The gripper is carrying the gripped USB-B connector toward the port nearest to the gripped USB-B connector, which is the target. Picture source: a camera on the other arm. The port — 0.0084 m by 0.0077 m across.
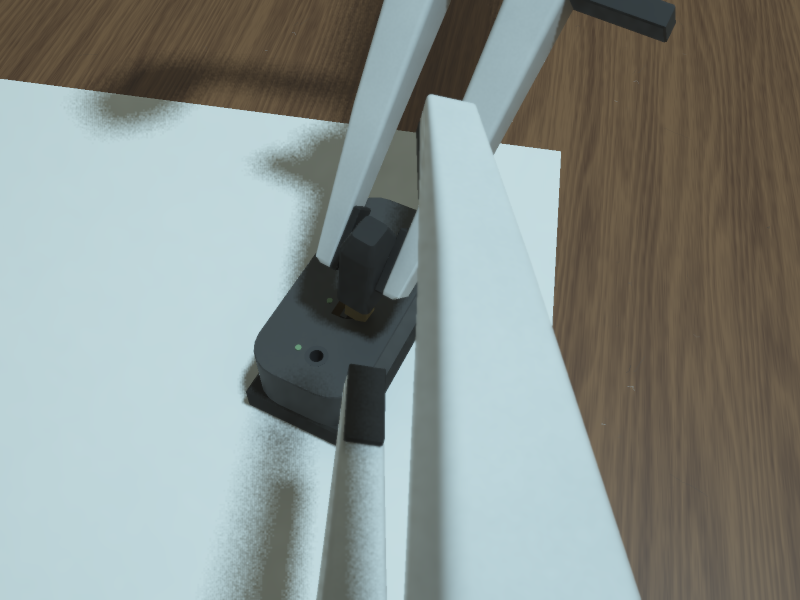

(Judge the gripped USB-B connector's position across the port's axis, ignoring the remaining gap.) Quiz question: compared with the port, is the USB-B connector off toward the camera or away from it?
Toward it
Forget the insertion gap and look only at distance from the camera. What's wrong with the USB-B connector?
Too close to the camera.
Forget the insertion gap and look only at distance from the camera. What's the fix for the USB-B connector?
Move it away from the camera.
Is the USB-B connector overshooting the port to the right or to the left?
right
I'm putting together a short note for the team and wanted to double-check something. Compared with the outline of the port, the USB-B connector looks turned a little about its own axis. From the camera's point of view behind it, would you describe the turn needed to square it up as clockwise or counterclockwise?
Counterclockwise
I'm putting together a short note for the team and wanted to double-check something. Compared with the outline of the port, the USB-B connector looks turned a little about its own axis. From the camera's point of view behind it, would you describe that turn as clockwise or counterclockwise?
Clockwise
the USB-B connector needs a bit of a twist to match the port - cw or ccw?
ccw
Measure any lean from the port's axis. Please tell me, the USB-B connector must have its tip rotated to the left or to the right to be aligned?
To the right.
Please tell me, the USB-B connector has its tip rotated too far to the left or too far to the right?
Too far to the left.
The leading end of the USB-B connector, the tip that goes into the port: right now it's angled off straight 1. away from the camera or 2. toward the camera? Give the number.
1
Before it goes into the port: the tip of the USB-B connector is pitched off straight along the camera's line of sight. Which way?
Away from the lens
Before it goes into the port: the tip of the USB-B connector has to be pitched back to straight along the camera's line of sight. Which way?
Toward the lens
